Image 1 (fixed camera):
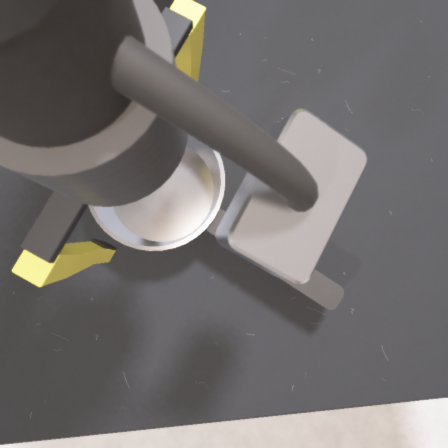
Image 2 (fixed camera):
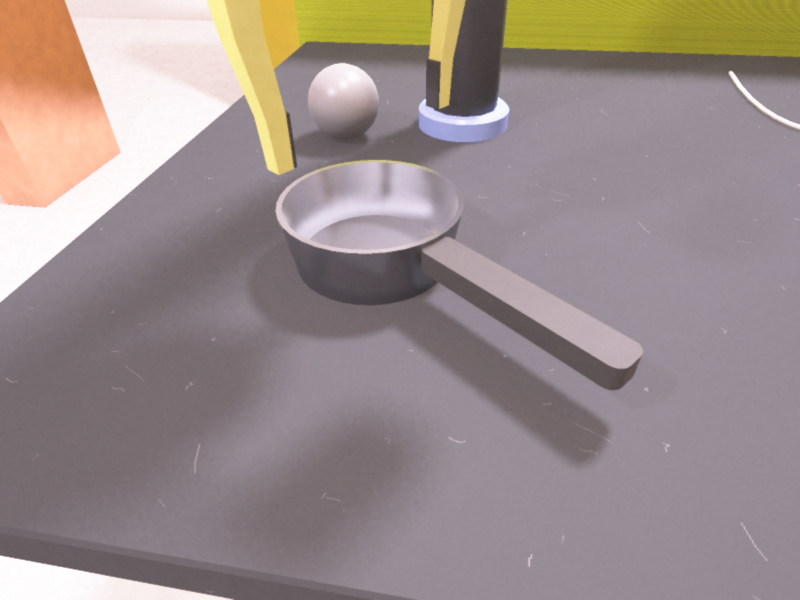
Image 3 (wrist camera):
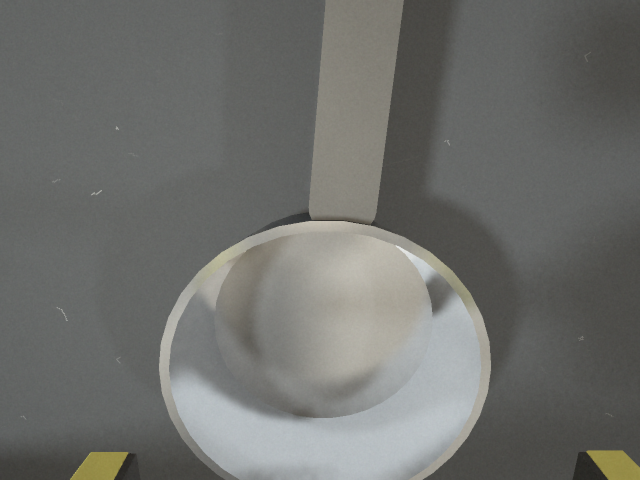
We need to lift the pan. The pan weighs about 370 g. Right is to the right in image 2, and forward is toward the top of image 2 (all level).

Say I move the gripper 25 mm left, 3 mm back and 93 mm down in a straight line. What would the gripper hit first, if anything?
The pan
